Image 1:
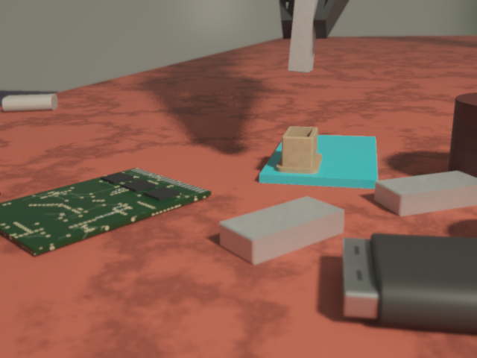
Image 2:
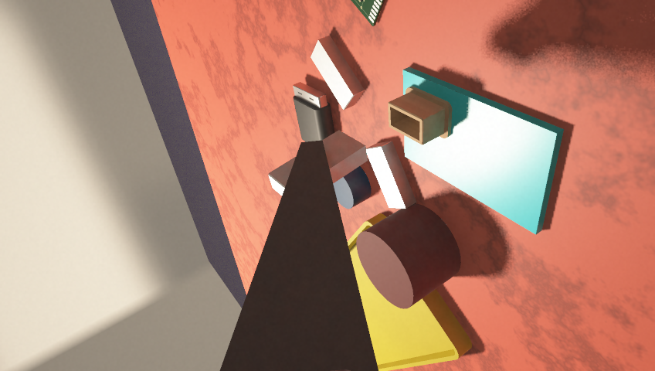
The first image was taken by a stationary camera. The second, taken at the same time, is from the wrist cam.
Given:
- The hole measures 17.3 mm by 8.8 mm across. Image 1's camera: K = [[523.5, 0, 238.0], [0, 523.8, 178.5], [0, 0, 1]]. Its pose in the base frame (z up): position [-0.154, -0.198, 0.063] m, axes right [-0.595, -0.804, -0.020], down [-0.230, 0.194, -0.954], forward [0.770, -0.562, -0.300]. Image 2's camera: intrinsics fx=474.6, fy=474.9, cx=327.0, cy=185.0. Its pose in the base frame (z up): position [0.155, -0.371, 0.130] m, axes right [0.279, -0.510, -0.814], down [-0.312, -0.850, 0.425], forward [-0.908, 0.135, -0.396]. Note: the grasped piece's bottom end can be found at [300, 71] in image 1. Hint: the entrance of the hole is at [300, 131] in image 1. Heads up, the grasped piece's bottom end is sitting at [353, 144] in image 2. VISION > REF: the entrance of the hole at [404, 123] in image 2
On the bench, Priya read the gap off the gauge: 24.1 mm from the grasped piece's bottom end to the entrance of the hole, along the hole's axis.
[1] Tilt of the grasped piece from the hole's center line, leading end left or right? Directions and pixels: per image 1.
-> Left
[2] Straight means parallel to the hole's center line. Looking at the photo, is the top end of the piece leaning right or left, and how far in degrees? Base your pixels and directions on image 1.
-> Right, 5°
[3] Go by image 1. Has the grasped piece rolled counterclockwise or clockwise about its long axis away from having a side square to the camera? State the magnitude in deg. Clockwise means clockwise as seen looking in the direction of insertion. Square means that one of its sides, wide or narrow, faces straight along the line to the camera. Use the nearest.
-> Clockwise, 8°
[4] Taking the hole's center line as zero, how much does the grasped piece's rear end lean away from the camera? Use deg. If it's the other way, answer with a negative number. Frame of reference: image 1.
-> 2
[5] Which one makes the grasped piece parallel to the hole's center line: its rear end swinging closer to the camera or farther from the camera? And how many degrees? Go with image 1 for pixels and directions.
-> Closer, 2°
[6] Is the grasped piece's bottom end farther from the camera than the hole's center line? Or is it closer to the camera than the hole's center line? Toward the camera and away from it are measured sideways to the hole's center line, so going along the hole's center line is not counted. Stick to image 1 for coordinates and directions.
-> Closer
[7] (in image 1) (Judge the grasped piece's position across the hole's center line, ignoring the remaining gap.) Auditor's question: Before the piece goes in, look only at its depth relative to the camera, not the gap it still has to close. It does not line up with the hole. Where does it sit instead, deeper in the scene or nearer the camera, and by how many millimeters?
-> Nearer the camera, 2 mm
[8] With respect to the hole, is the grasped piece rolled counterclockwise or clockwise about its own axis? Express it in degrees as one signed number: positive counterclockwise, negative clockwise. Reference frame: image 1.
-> -1
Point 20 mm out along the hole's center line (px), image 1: [301, 81]
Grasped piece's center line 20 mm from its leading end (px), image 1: [306, 16]
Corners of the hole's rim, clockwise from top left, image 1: [292, 127], [313, 127], [309, 136], [286, 136]
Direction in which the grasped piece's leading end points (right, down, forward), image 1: [-0.07, 0.96, 0.27]
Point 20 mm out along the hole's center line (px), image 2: [365, 142]
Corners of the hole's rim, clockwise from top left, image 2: [390, 106], [419, 121], [419, 140], [390, 125]
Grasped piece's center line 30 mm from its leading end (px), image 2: [291, 184]
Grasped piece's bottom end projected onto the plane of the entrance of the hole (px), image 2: [400, 121]
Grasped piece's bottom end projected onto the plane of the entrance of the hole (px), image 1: [299, 133]
